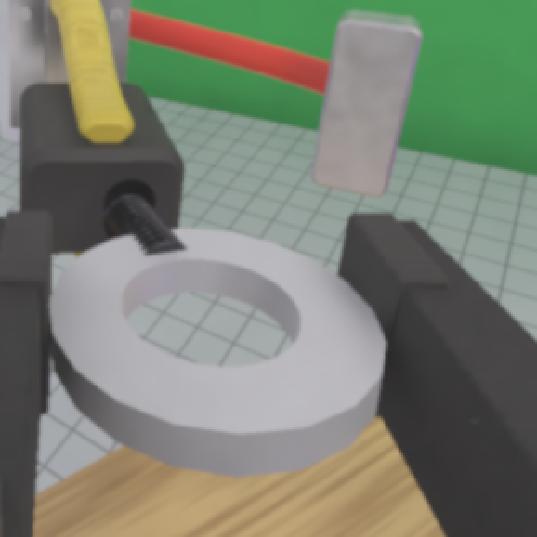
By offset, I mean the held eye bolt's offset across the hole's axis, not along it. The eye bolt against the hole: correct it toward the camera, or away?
away
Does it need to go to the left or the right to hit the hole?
right
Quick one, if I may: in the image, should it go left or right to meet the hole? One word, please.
right
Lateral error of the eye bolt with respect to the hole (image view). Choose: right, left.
Left
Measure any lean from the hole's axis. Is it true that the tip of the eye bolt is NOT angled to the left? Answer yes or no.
no
